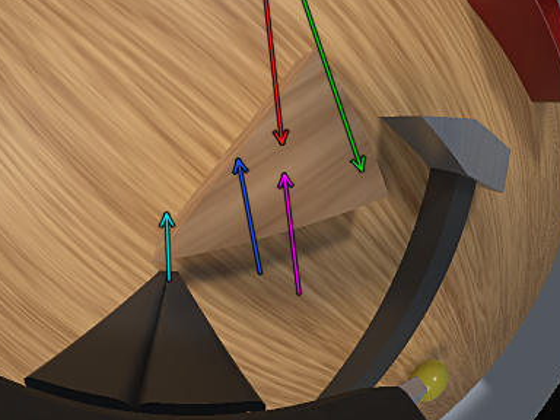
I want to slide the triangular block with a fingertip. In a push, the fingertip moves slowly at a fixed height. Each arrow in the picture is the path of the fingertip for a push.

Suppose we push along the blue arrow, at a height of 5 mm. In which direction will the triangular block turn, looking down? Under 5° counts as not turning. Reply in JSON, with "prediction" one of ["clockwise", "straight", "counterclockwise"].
{"prediction": "clockwise"}
